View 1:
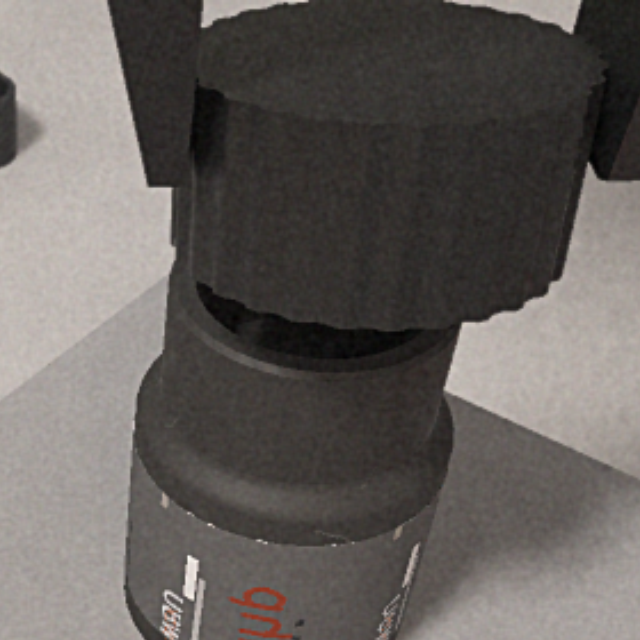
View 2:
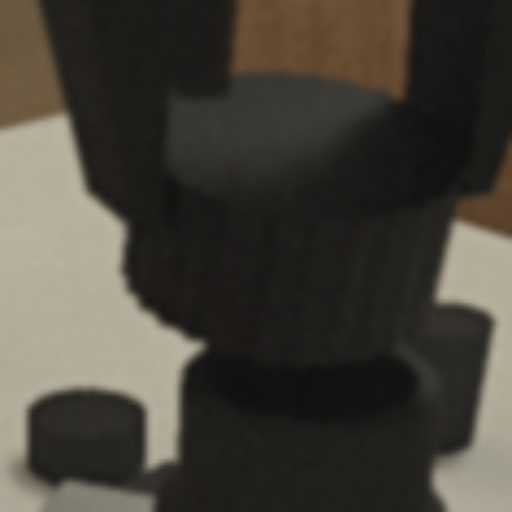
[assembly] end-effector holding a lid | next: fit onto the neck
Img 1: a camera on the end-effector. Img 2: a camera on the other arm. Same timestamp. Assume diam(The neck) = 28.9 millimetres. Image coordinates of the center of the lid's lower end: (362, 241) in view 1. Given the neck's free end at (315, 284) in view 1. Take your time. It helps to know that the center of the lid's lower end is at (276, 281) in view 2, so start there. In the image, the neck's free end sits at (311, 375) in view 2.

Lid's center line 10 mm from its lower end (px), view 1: (376, 133)
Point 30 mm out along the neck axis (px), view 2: (333, 104)
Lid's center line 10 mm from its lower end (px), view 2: (290, 198)
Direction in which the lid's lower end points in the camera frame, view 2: [-0.06, 0.77, 0.64]
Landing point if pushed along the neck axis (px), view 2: (271, 356)
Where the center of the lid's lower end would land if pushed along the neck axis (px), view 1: (346, 321)

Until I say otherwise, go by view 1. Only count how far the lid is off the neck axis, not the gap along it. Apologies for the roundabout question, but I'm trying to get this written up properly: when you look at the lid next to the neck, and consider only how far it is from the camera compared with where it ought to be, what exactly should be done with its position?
Move it farther from the camera

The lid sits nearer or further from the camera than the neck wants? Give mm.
Nearer, 5.4 mm.

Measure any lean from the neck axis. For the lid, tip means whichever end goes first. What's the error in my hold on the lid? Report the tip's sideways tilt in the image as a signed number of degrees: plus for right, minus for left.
4°

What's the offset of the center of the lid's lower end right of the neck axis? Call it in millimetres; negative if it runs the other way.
3.6

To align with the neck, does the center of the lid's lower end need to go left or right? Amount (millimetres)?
3.6 mm left

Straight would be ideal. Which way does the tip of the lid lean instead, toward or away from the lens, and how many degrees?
Toward the lens, 9°

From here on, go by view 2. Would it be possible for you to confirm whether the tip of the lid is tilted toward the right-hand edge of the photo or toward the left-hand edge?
It is tilted toward the left-hand edge.
